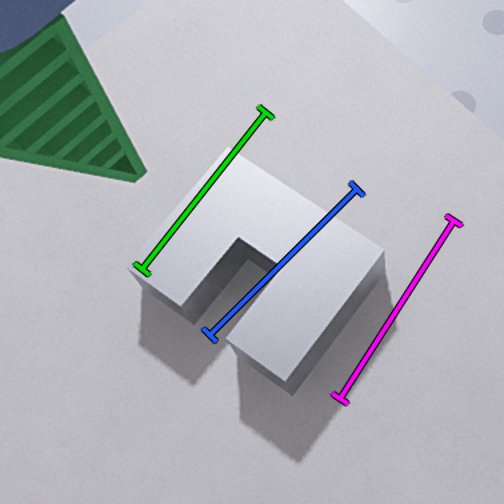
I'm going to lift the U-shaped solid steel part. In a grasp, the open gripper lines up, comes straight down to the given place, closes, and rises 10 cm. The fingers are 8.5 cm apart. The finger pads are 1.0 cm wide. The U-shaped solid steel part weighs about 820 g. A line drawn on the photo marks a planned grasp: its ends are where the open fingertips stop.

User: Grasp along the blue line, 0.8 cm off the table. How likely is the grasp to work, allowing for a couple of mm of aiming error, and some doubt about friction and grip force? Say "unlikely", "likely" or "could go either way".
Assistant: likely
